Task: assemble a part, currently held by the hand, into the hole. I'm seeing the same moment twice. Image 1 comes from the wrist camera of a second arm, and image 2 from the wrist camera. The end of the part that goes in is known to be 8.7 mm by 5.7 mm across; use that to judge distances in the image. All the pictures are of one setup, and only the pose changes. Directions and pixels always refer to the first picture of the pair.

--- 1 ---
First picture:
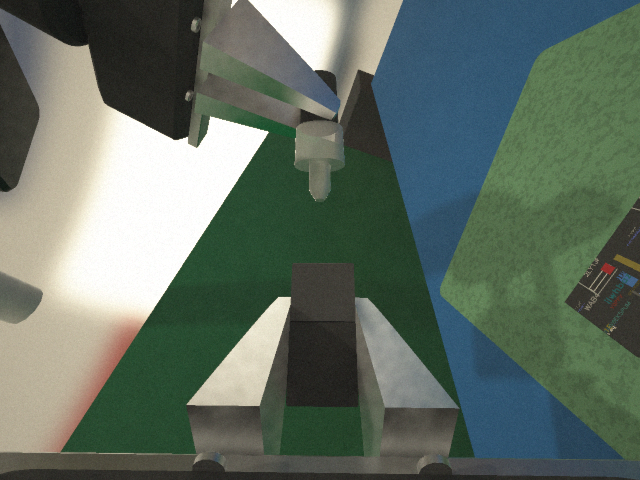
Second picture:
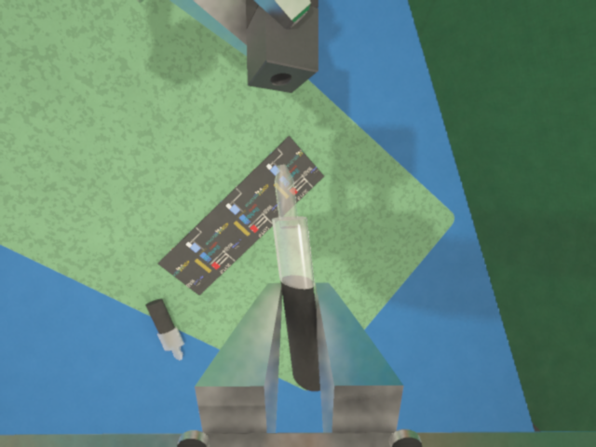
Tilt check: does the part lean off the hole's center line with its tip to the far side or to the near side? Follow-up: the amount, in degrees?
near side, 7°
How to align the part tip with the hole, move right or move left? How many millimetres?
right, 1 mm
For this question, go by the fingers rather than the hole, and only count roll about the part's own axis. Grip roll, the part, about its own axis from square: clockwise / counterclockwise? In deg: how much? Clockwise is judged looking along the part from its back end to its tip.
clockwise, 26°
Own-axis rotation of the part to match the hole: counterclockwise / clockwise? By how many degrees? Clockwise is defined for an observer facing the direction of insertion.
counterclockwise, 1°
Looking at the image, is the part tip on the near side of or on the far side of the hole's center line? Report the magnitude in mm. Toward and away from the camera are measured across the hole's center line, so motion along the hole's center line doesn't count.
0 mm

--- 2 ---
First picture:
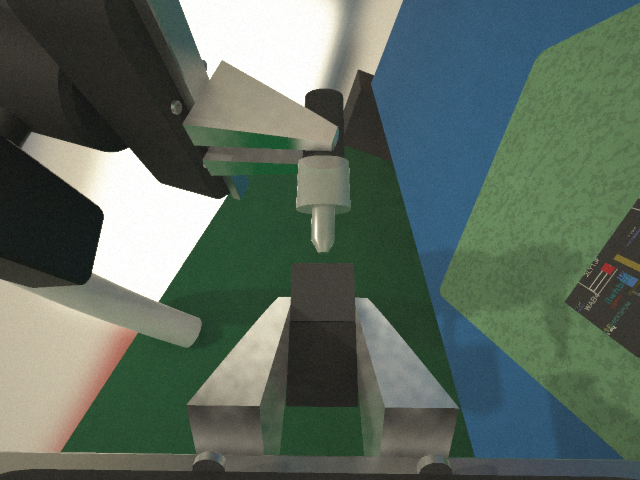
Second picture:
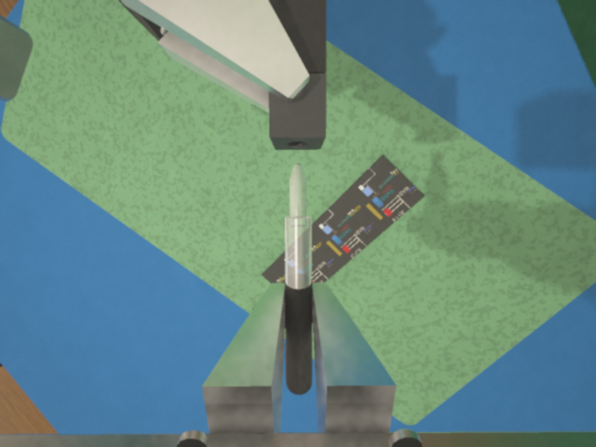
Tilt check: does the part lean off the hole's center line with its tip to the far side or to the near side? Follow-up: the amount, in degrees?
0°
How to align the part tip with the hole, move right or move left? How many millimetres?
0 mm
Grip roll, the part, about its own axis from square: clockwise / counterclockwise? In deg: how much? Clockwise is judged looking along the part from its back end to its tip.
0°
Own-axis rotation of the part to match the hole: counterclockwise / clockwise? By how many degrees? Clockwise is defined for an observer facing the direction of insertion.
0°
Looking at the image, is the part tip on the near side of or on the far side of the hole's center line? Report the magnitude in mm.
0 mm

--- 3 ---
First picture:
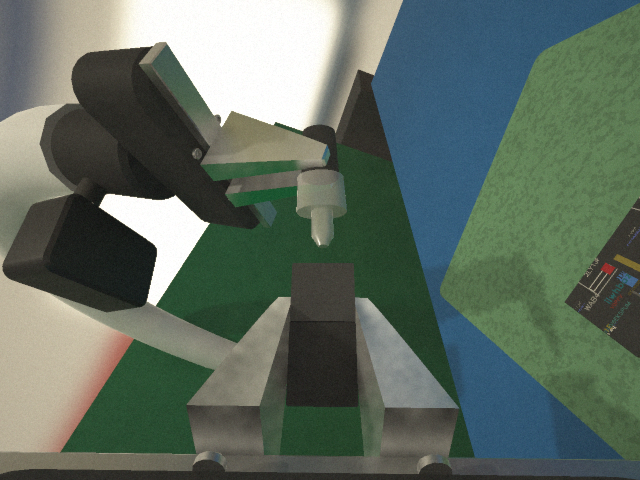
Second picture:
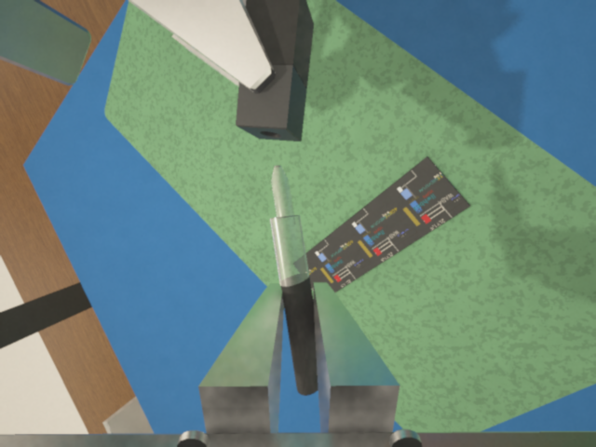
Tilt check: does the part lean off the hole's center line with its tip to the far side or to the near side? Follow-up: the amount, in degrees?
near side, 16°
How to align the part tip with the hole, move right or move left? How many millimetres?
0 mm
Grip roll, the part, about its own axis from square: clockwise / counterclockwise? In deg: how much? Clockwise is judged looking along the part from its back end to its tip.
counterclockwise, 14°
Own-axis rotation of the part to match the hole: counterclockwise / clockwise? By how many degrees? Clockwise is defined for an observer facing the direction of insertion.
0°
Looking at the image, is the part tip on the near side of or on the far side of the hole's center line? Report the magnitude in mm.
far side, 4 mm

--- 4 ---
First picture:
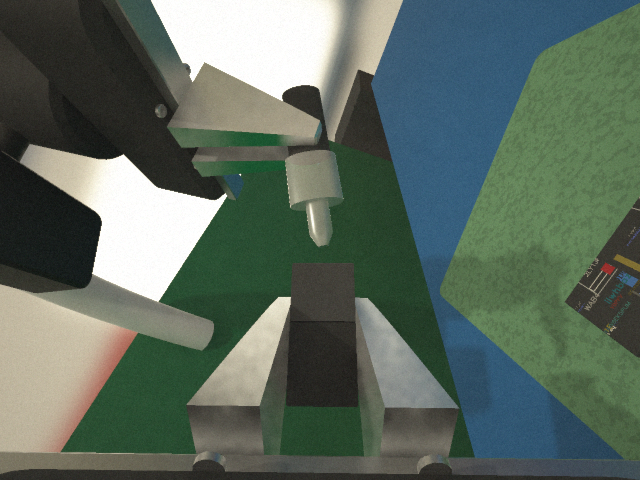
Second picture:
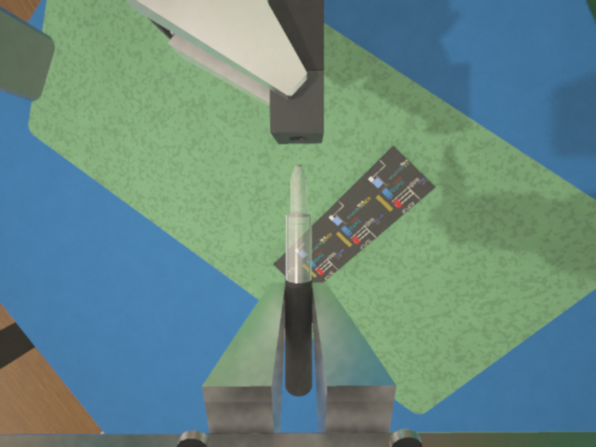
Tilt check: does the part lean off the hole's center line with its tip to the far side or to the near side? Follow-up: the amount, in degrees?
0°
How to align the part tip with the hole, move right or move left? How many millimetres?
0 mm
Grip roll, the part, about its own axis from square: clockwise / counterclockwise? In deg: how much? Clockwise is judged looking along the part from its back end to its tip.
0°
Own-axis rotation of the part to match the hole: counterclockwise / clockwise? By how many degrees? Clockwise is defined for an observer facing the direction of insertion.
counterclockwise, 3°
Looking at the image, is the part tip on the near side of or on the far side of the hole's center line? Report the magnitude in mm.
0 mm

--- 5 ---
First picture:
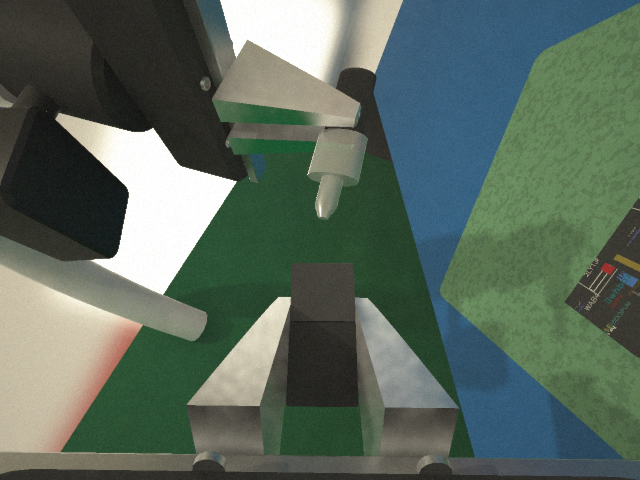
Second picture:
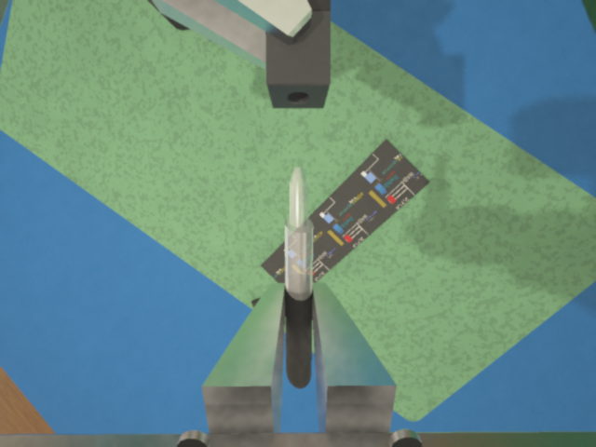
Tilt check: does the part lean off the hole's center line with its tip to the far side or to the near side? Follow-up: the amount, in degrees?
0°
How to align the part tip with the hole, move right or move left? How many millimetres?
0 mm
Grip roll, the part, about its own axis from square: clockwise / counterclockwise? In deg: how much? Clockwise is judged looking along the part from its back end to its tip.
clockwise, 5°
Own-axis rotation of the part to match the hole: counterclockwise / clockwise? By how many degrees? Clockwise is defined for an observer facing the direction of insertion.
counterclockwise, 5°
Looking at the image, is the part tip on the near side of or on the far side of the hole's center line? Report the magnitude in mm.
0 mm

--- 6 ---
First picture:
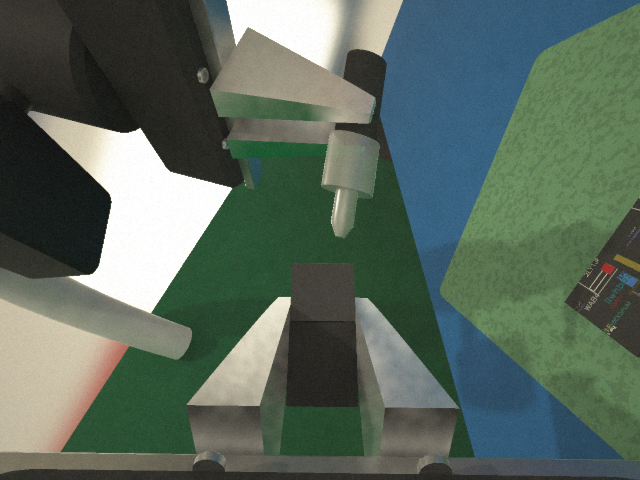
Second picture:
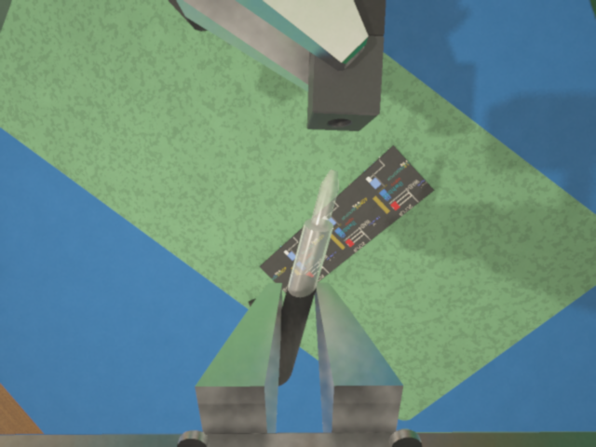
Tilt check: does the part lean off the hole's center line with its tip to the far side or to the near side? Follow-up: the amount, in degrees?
far side, 12°
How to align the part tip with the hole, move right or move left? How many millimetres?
left, 6 mm
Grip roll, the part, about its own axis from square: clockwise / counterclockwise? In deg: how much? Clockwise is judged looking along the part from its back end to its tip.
counterclockwise, 16°
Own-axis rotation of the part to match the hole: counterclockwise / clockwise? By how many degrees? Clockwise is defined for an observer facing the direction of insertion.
clockwise, 17°
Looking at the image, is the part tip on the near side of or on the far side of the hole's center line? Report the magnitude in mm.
0 mm
